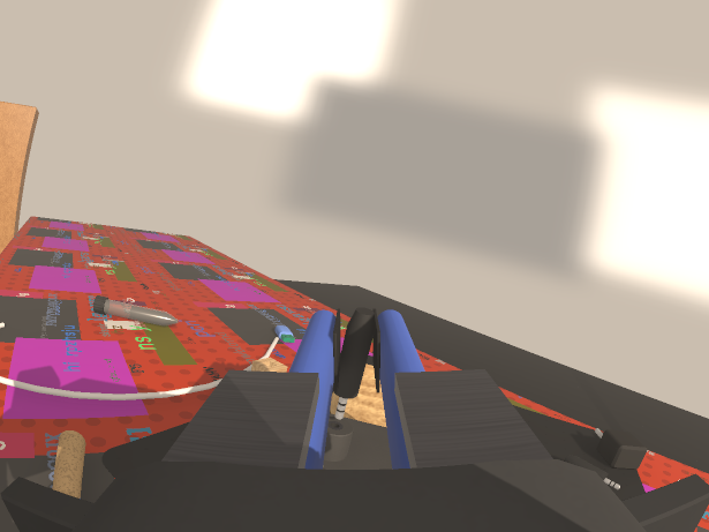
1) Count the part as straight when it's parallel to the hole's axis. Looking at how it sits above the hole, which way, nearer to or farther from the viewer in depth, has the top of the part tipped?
Toward the viewer
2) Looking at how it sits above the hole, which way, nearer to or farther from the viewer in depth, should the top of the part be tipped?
Away from the viewer
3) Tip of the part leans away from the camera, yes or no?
Yes
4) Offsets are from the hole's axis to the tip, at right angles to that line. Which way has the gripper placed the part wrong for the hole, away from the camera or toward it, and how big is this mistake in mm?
Away from the camera, 2 mm.
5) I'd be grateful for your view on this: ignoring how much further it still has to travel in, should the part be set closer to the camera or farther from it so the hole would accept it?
closer
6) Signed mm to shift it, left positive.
1 mm
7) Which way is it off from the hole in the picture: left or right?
Right
